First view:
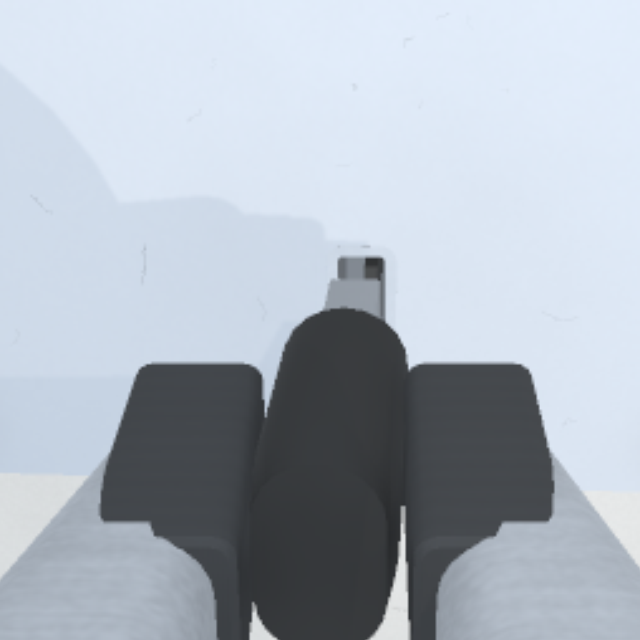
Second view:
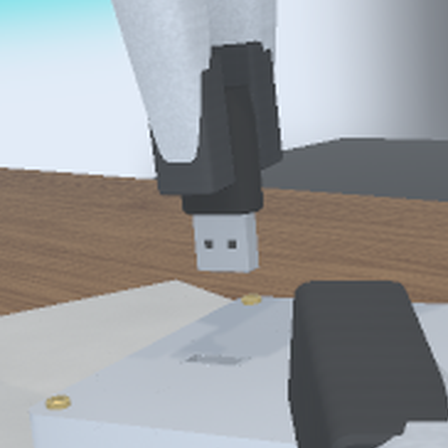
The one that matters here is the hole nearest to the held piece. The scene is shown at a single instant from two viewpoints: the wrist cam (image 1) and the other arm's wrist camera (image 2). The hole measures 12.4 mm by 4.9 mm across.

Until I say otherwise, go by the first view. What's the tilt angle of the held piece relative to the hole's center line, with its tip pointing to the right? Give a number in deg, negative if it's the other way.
0

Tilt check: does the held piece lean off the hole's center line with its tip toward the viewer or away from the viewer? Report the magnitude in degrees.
0°

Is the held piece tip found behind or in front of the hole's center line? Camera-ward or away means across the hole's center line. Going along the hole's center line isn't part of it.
in front
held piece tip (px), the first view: x=355, y=340
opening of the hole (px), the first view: x=361, y=311
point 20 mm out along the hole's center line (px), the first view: x=348, y=399
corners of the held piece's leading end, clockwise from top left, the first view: x=330, y=277, x=380, y=278, x=380, y=400, x=331, y=399
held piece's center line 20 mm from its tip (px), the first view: x=338, y=447
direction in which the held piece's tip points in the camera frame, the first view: [0.06, -0.46, 0.88]
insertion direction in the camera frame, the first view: [0.06, -0.47, 0.88]
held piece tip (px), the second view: x=228, y=269
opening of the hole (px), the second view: x=214, y=359
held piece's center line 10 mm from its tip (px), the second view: x=224, y=220
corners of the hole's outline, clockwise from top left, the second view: x=183, y=361, x=195, y=354, x=246, y=358, x=234, y=365
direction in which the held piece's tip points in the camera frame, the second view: [0.10, 0.96, 0.26]
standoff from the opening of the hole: 20 mm
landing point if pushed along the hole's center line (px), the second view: x=237, y=362
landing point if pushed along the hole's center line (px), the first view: x=368, y=259

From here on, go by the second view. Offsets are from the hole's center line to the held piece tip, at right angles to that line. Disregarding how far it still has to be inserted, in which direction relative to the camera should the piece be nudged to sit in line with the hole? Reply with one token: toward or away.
away
